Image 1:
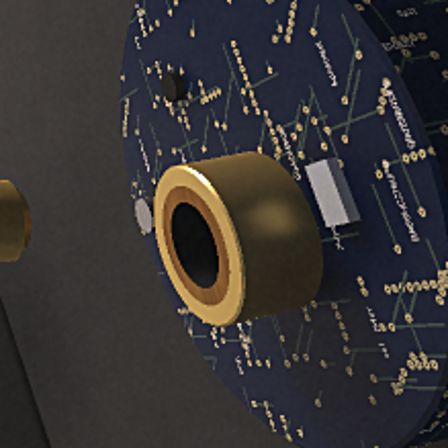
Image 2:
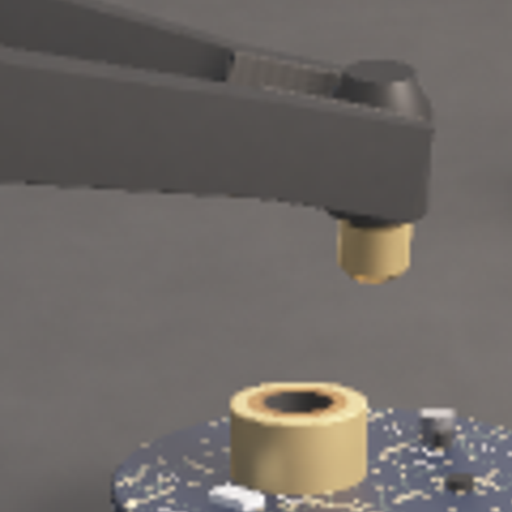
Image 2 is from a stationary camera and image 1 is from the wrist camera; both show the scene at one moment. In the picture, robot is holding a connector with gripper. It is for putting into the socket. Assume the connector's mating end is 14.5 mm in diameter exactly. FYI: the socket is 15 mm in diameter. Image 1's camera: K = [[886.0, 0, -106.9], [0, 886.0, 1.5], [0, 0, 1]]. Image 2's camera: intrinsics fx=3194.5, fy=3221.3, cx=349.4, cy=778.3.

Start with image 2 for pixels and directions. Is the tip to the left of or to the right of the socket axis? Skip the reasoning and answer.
right

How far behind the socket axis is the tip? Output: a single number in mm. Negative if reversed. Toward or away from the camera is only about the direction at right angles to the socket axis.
1

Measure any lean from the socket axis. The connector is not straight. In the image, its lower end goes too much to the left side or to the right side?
left

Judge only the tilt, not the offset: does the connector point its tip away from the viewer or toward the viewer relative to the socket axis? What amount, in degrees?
away, 7°
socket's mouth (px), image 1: x=194, y=245
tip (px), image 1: x=20, y=219
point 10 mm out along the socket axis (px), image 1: x=142, y=256
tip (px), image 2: x=373, y=273
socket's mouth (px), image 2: x=297, y=402
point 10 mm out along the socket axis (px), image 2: x=297, y=354
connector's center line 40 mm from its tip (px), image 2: x=380, y=78
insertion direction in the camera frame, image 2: [0.00, 0.91, 0.41]
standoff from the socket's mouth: 26 mm
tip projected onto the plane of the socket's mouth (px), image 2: x=372, y=400
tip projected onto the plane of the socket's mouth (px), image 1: x=149, y=193

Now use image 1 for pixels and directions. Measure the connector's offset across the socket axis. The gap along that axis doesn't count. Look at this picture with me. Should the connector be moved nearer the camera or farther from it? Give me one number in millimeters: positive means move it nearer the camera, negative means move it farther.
+11 mm
